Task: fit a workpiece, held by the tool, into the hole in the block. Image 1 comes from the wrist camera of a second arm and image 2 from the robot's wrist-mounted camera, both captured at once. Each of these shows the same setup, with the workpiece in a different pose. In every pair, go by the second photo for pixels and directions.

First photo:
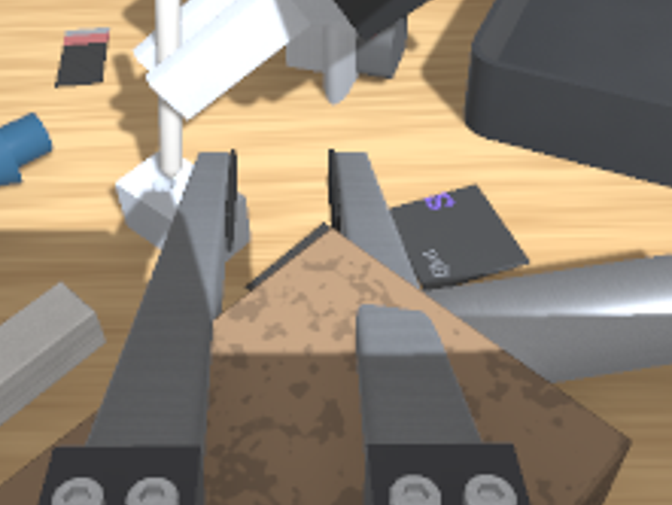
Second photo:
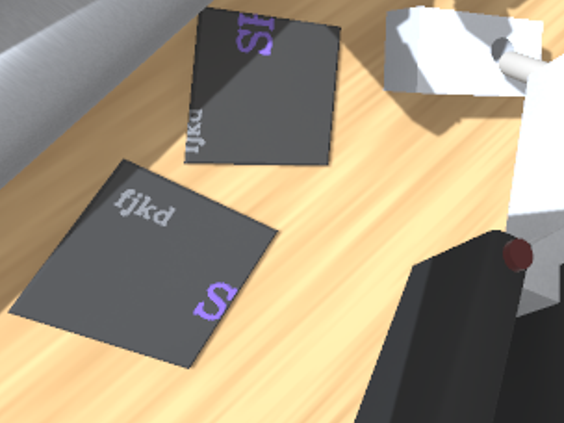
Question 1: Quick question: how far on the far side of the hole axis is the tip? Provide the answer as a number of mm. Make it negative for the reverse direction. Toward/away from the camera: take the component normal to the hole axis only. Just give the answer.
-1

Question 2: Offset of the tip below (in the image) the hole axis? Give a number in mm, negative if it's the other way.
2

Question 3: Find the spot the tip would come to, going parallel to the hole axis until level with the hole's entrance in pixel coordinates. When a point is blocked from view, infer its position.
(498, 60)

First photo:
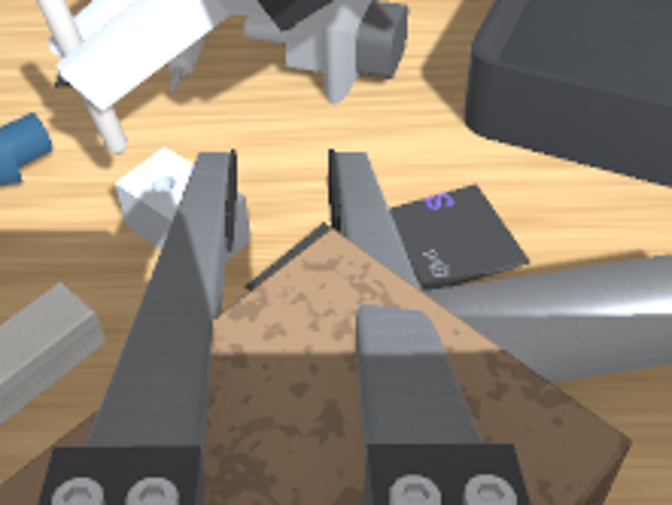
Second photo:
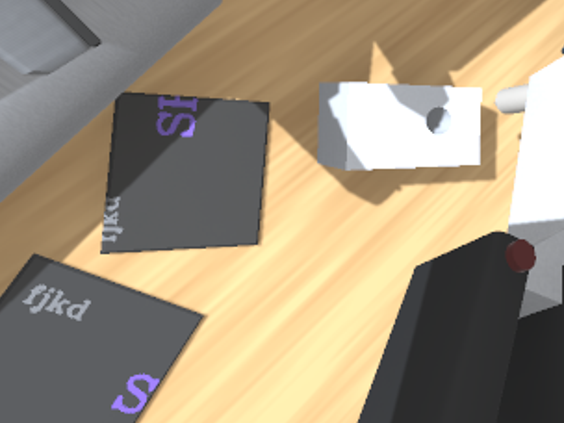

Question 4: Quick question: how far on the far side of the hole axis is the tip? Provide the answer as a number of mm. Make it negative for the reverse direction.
10

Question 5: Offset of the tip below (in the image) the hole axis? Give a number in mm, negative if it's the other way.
-5

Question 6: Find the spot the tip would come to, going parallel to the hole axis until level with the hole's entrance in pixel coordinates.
(476, 102)

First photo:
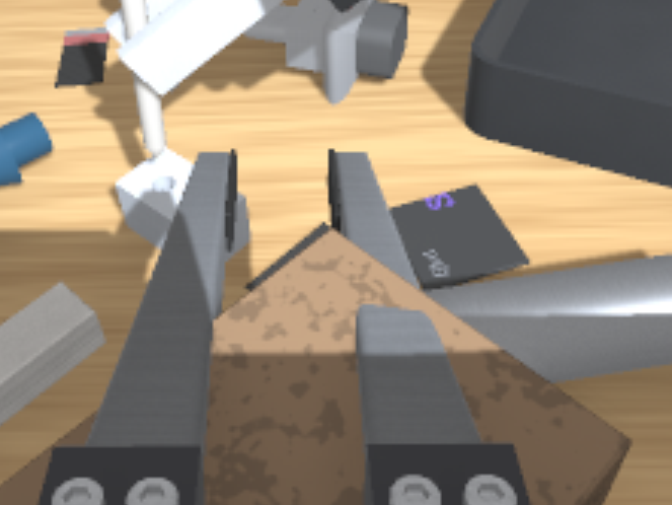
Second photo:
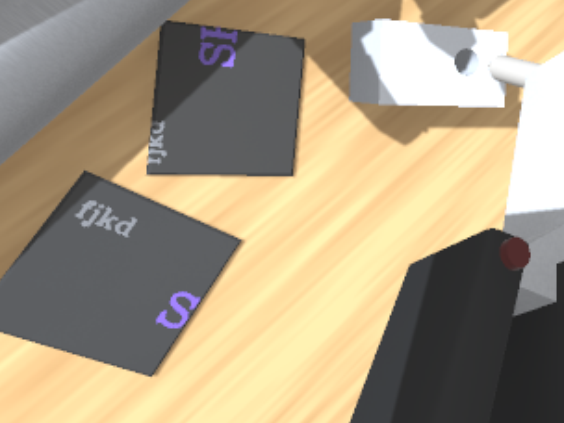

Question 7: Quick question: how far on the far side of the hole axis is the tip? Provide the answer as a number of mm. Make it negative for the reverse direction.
1

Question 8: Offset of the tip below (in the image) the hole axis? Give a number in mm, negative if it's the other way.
1

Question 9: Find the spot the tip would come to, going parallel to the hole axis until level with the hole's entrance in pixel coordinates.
(470, 65)

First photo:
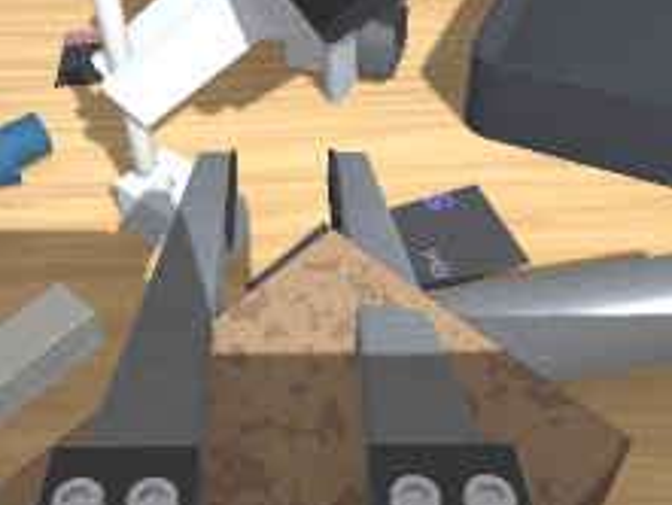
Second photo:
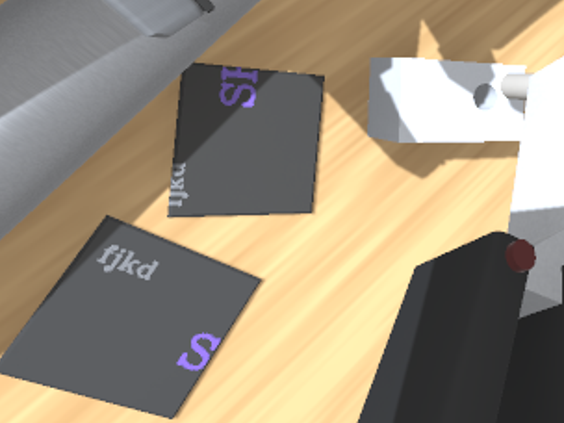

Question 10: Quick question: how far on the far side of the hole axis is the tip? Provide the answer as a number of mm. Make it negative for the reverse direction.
2

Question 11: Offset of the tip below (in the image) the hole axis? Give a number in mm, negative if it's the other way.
-3

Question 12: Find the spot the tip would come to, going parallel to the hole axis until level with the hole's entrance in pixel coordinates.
(491, 85)

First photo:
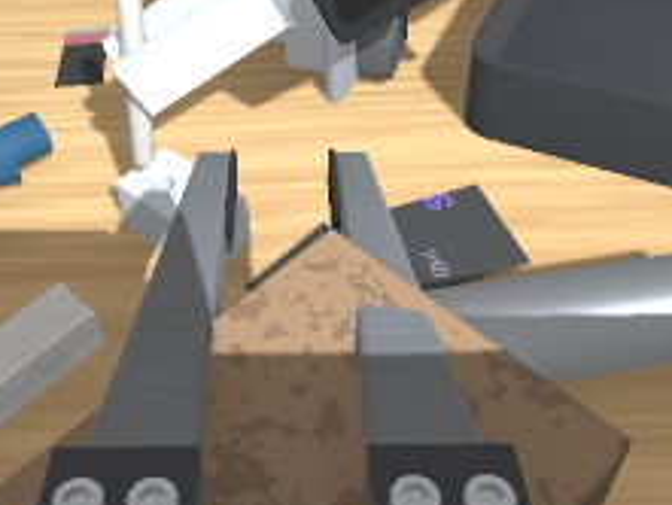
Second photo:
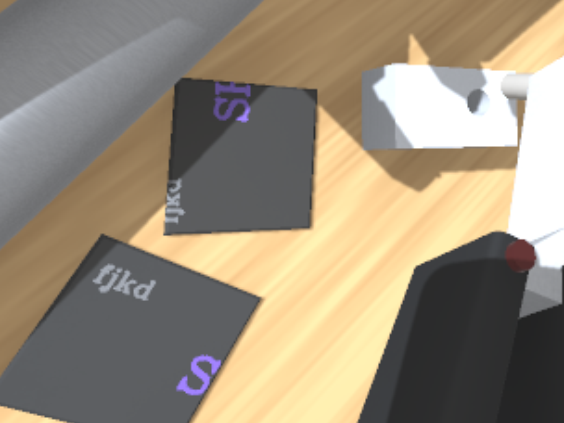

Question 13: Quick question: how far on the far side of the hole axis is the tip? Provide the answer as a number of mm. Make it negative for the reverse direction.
2

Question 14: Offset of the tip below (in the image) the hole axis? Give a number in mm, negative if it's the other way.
-3

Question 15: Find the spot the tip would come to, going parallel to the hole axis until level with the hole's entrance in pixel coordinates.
(484, 88)
